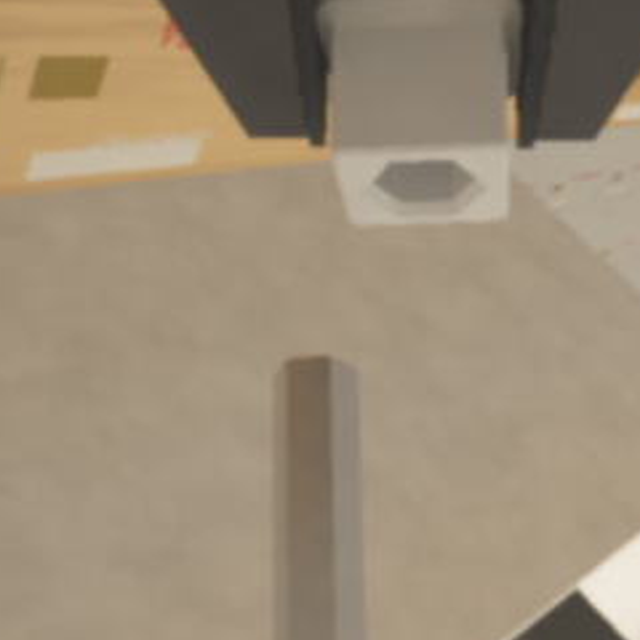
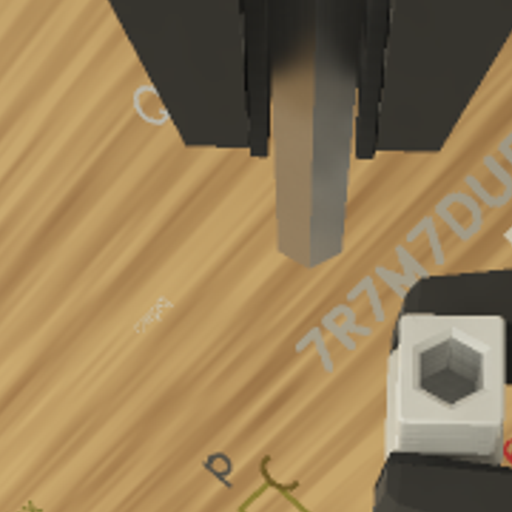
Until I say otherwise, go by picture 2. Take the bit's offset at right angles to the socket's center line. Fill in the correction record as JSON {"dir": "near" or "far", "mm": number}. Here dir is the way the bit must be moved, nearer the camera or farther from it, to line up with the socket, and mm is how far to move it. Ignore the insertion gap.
{"dir": "near", "mm": 14}
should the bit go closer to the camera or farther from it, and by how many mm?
closer to the camera, 14 mm
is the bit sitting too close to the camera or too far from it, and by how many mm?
too far from the camera, 14 mm
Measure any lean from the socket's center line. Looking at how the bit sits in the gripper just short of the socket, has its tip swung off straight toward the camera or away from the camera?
Its tip has swung 2.6° away from the camera.
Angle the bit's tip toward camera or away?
toward
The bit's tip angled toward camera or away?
away
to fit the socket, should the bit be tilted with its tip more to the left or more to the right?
right
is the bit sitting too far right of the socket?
no
